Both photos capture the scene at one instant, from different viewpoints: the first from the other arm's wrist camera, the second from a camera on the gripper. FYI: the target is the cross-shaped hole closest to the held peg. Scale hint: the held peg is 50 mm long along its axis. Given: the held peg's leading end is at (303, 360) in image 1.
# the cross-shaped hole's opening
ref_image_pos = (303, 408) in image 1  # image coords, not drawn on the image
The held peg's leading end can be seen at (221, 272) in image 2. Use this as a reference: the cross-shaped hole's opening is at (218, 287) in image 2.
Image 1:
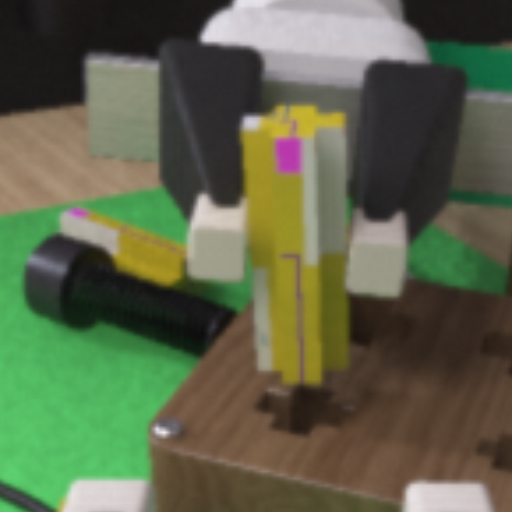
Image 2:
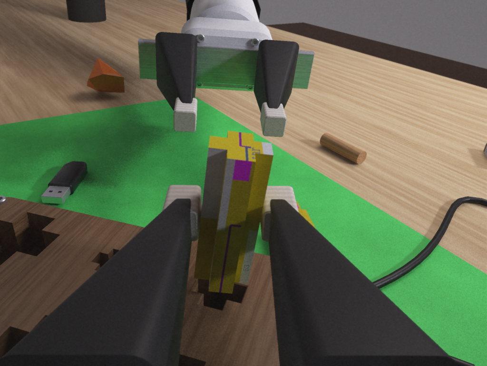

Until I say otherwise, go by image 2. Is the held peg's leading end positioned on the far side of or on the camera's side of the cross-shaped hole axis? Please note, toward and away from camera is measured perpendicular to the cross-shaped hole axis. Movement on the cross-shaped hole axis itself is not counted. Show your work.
Image 2: tip at (221, 272), cross-shaped hole at (218, 287)
Image 1: tip at (303, 360), cross-shaped hole at (303, 408)
Let g be the gap along the axis, d the offset away from image 2's camera, and s the offset to the right in image 2
s ≈ 0.6 mm
In image 2 it looks 5.0 mm out along the axis: 0.72 g + 0.7 d = 5.0
In image 1 it looks 10.1 mm out along the axis: 0.84 g - 0.54 d + 0.01 s = 10.1
Solving: g = 10.0 mm, d = -3.1 mm
So: camera's side
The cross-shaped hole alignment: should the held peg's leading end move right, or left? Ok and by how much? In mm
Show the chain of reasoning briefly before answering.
Tip at (221, 272), cross-shaped hole at (218, 287)
Gap along the axis ≈ 10.0 mm
Pushed straight in, it lands at (220, 293)
Its miss has a component of 1.6 px right
Scale that way ≈ 2.74 px/mm
Offset = 1.6 / 2.74 = 0.6 mm
So: 0.6 mm left
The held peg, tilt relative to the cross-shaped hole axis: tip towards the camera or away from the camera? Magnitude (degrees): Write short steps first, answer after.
If it were straight, the held peg would be seen about 48° from end-on
It's seen about 47° from end-on
Its tail end leans 48 - 47 = 1° towards the camera, so its tip points away from the camera
So: 1° away
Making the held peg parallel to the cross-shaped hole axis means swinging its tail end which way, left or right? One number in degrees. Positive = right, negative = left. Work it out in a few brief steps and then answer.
Tip at (221, 272)
30 mm back along its center line: (232, 201)
If it were straight, that would be at (224, 200)
The difference has a component of 7.5 px right
At about 3.19 px/mm, that's 7.5 / 3.19 = 2.4 mm
Its tail end leans asin(2.4 / 30) = 5° that way, so its tip points left
So: -5
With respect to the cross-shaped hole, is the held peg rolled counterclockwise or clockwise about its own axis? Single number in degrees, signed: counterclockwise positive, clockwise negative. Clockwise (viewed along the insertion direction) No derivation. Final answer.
16
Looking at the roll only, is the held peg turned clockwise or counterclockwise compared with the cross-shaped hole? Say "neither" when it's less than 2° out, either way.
counterclockwise
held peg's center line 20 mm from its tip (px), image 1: (300, 272)
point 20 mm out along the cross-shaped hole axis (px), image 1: (307, 325)
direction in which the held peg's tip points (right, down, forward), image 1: [0.04, 0.81, 0.58]
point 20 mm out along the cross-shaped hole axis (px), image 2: (220, 244)
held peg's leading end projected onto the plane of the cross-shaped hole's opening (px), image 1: (301, 400)
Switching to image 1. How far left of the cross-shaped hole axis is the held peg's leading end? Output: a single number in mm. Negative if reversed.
0.5
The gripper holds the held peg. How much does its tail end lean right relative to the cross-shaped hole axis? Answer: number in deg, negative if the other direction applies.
-4
